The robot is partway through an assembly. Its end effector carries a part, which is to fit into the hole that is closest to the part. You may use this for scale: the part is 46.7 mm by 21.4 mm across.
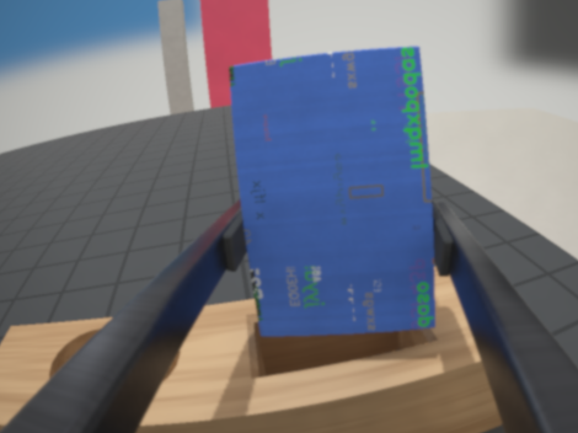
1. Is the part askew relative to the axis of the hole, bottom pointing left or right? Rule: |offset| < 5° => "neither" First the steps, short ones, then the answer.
Bottom at (348, 317)
50 mm back along its center line: (332, 140)
If it were straight, that would be at (340, 147)
The difference has a component of 6.8 px left
At about 4.07 px/mm, that's 6.8 / 4.07 = 1.7 mm
Its upper end leans asin(1.7 / 50) = 2° that way, so its bottom points right
Answer: neither
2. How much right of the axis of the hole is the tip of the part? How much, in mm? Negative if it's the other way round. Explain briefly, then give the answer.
Bottom at (348, 317), hole at (336, 329)
Gap along the axis ≈ 5.7 mm
Pushed straight in, it lands at (349, 332)
Its miss has a component of 12.4 px right
Scale that way ≈ 3.36 px/mm
Offset = 12.4 / 3.36 = 3.7 mm
Answer: +3.7
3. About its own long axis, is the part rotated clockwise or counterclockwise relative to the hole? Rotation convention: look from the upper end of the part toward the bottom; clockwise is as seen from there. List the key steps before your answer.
Across its bottom, its midline runs from (270, 320) to (429, 312)
Matched to the hole, that would run from (267, 330) to (423, 303)
So it's rolled about 16° clockwise
Answer: clockwise
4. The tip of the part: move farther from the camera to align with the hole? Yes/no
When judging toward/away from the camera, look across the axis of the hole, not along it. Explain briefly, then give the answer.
Bottom at (348, 317), hole at (336, 329)
Gap along the axis ≈ 5.7 mm
Pushed straight in, it lands at (349, 332)
Its miss has a component of 3.7 px closer to the camera
Scale that way ≈ 2.23 px/mm
Offset = 3.7 / 2.23 = 1.7 mm
Answer: yes
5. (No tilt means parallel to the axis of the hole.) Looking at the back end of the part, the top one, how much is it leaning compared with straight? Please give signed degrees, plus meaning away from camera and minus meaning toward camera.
+16°
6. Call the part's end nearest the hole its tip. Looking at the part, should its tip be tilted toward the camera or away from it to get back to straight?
away
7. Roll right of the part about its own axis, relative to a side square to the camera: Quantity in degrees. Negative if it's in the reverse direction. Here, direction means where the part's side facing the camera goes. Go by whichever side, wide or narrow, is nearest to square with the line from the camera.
-5
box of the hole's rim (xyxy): [252, 291, 429, 372]
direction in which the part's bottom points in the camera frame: [0.08, 0.98, 0.17]
